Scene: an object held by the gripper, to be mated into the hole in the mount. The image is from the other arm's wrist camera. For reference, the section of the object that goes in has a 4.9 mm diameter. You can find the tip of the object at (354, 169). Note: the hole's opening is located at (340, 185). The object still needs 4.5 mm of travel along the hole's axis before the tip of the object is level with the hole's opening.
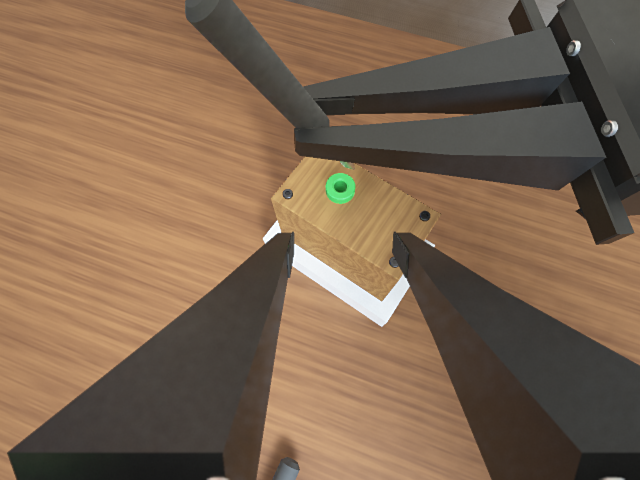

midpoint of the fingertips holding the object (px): (292, 122)
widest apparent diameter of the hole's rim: 13 px
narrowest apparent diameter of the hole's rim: 12 px
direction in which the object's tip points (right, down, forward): [0.44, 0.24, 0.86]
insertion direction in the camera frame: [0.01, 0.34, 0.94]
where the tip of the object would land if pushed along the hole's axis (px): (353, 174)

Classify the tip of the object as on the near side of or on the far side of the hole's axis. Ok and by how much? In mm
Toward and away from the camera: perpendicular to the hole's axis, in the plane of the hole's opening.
far side, 6.2 mm

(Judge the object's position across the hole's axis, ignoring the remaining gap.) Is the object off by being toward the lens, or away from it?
Away from the lens, 6.2 mm.

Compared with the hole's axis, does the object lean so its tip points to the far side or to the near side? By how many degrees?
far side, 7°

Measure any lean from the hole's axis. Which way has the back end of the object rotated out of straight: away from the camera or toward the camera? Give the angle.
Toward the camera, 7°

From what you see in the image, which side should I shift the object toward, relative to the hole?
The left

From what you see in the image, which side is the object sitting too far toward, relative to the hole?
The right

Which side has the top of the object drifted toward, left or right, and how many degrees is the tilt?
Left, 25°

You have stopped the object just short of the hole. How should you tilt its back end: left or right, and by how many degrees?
Right, 25°
